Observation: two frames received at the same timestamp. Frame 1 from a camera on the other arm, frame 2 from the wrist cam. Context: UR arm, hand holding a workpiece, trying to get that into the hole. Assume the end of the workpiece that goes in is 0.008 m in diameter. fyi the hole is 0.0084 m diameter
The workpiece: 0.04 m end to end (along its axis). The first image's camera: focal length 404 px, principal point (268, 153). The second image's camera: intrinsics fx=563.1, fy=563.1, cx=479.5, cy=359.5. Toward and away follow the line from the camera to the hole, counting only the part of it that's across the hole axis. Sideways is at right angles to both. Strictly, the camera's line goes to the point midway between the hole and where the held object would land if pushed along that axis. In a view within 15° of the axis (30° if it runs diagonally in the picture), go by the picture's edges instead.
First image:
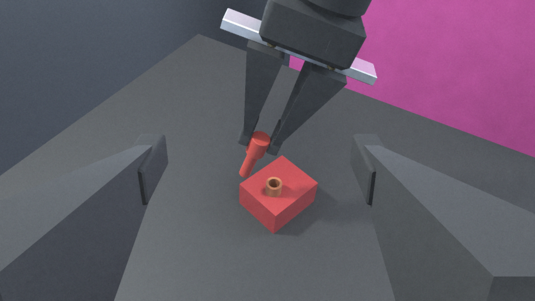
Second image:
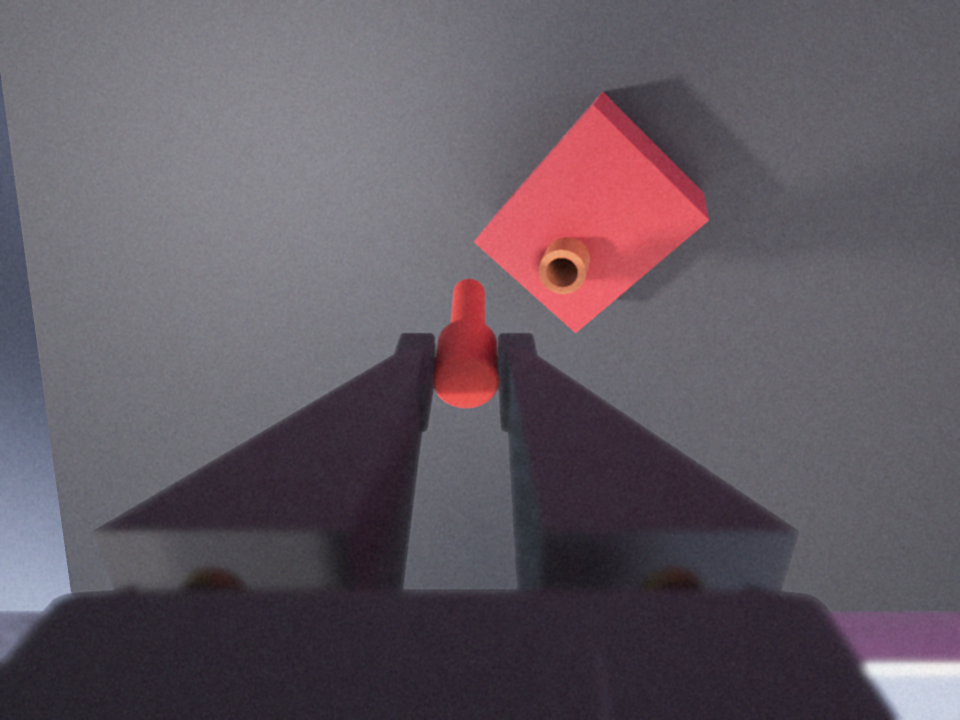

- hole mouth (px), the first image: (274, 183)
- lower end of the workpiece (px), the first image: (244, 173)
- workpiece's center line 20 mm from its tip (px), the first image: (252, 156)
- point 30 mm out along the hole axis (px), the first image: (277, 155)
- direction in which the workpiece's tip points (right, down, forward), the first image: [-0.32, 0.62, 0.72]
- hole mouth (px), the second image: (562, 272)
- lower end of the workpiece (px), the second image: (469, 292)
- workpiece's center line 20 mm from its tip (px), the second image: (467, 332)
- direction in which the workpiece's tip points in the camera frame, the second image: [0.00, -0.55, 0.83]
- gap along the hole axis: 11 mm
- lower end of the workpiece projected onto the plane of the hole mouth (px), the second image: (480, 275)
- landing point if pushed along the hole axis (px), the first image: (244, 182)
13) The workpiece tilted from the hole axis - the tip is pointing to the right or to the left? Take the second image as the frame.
left
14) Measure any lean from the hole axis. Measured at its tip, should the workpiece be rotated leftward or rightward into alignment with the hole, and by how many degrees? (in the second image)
Rightward, 14.5°
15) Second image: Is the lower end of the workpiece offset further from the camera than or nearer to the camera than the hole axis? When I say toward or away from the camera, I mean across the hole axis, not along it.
further
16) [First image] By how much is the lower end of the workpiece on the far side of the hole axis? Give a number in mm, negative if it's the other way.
-2
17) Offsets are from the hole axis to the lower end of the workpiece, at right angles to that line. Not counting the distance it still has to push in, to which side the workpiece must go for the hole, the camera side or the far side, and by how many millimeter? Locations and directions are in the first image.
To the far side, 2 mm.
